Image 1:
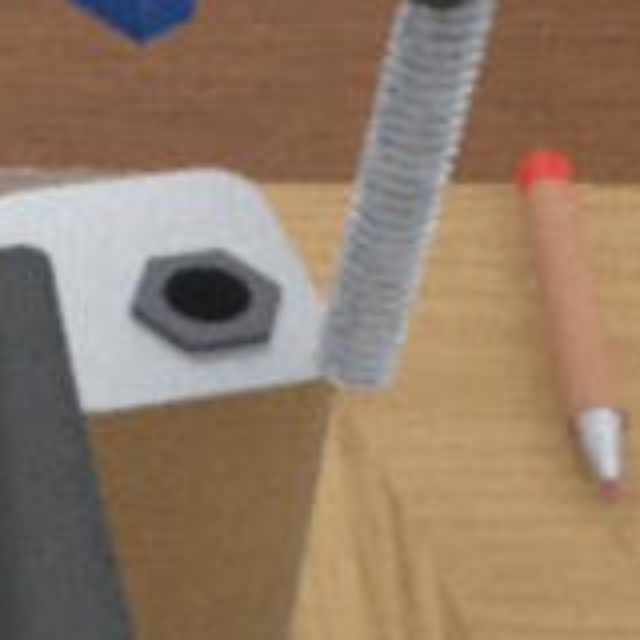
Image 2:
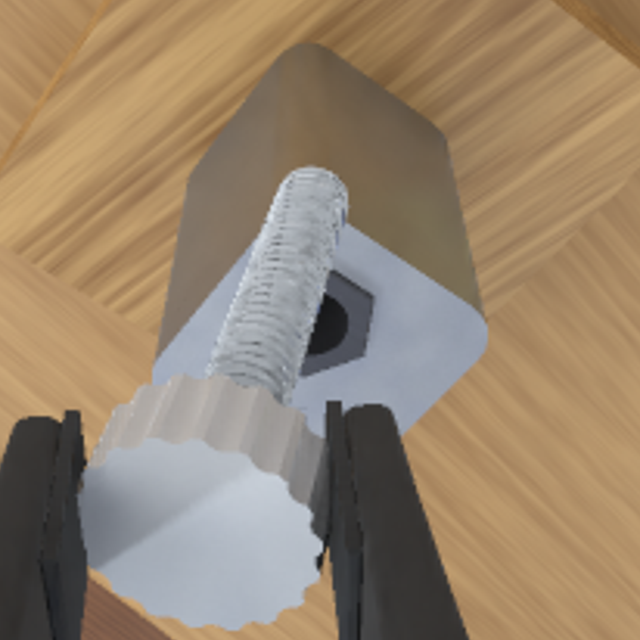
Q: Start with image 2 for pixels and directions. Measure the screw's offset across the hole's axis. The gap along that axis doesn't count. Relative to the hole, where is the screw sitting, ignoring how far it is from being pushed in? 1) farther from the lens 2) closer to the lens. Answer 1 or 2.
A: 2
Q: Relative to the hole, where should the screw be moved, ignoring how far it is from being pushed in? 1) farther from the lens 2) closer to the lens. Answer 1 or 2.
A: 1
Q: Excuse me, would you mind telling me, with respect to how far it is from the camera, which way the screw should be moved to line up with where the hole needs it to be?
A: Farther from the camera
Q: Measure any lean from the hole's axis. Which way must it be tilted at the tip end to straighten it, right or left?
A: left
